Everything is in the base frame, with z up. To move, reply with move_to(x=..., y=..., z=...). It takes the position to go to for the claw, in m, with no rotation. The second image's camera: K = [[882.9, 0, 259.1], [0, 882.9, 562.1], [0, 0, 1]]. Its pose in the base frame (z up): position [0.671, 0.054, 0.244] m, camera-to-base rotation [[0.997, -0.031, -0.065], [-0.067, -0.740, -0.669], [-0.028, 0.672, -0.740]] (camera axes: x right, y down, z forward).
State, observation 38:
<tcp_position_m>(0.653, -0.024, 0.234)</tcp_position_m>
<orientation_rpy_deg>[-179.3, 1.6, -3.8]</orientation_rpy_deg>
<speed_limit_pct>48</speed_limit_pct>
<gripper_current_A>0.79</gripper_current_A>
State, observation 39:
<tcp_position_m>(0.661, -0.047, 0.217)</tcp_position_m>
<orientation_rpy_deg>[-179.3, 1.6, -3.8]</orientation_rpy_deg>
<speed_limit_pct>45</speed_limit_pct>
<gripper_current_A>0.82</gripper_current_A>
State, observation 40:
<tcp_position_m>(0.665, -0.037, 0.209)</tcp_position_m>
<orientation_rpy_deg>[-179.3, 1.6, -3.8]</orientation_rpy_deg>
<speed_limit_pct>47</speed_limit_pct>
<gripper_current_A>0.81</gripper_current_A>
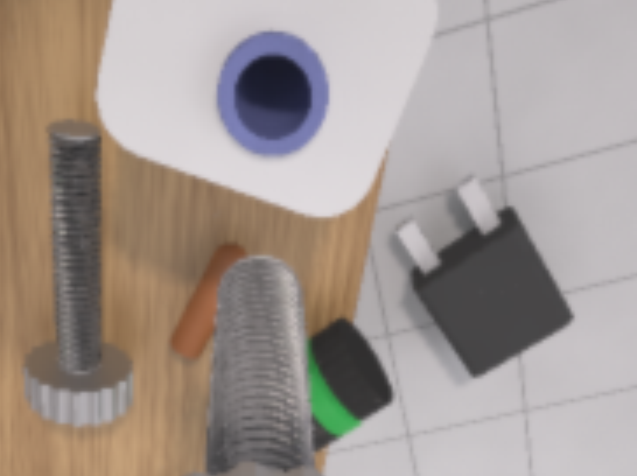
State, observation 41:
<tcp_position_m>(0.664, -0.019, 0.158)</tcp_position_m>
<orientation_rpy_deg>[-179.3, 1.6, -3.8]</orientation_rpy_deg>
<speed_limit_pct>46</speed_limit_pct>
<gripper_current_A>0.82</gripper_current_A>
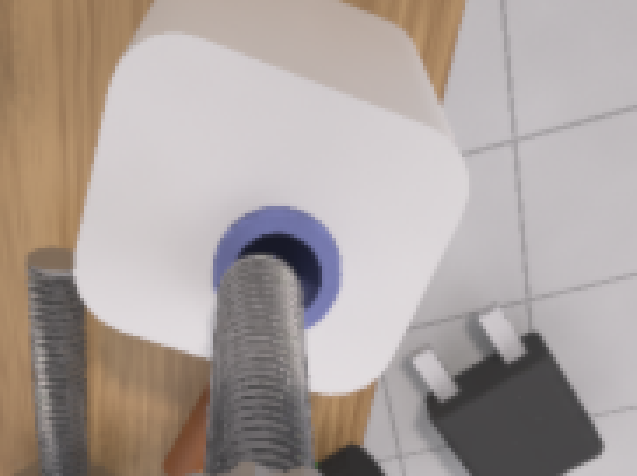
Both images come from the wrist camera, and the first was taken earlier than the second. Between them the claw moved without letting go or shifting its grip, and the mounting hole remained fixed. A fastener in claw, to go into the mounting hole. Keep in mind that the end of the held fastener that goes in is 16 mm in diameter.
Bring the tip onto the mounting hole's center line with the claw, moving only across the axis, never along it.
move_to(x=0.667, y=-0.018, z=0.158)

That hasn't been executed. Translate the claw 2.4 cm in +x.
move_to(x=0.688, y=-0.019, z=0.158)

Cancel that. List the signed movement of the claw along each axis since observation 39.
(0.003, 0.028, -0.059)
